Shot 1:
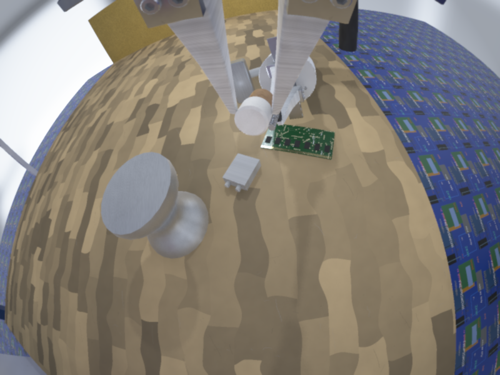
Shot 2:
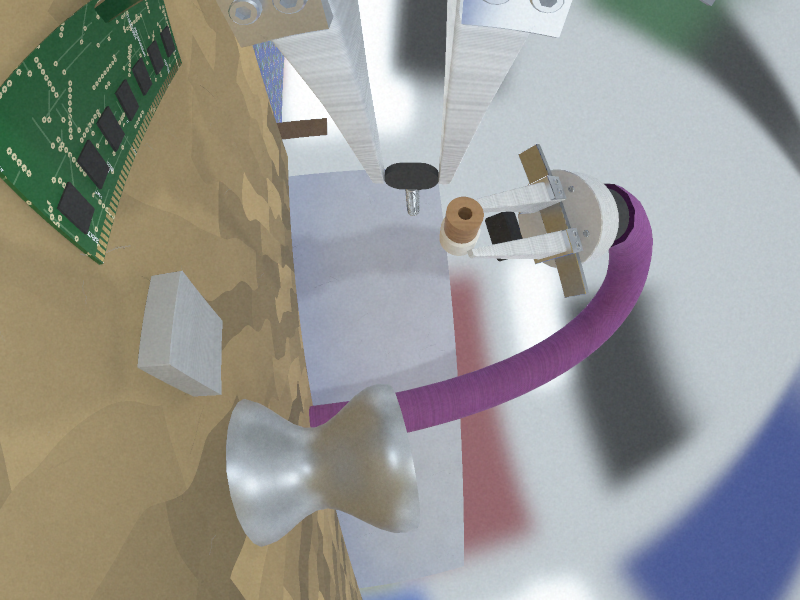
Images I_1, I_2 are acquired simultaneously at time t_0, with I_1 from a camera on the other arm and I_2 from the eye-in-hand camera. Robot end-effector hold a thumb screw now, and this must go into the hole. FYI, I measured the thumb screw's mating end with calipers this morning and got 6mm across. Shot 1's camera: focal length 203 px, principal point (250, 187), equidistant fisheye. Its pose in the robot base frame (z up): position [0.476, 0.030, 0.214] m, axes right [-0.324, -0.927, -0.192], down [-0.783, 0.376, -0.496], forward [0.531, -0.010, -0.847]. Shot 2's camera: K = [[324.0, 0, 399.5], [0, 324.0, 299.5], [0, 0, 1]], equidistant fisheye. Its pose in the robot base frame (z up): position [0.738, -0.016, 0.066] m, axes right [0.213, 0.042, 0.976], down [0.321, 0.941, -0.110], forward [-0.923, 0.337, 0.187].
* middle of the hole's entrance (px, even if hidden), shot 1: (262, 99)
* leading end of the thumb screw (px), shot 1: (271, 127)
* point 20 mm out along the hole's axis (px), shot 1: (267, 90)
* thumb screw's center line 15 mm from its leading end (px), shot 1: (274, 118)
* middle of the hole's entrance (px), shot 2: (465, 213)
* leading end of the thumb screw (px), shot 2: (413, 210)
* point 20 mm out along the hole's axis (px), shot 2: (471, 192)
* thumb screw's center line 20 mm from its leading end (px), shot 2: (412, 189)
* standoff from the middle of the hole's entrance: 0.1 mm
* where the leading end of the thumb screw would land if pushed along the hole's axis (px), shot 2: (413, 210)
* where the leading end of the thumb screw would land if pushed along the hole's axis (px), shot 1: (271, 127)
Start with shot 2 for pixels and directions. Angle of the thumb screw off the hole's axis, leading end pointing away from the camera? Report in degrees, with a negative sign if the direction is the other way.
0.0
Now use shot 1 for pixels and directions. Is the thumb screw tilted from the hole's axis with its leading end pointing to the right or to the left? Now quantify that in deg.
0.0 degrees
